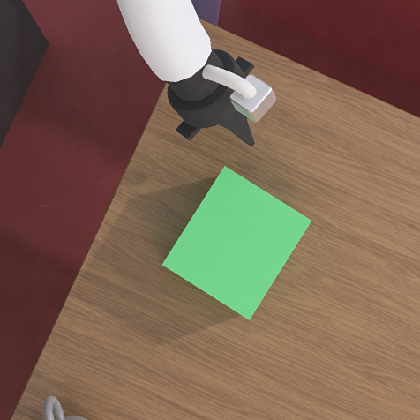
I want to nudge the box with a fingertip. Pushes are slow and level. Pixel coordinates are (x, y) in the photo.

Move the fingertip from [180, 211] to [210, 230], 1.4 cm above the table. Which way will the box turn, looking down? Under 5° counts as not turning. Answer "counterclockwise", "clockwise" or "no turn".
no turn
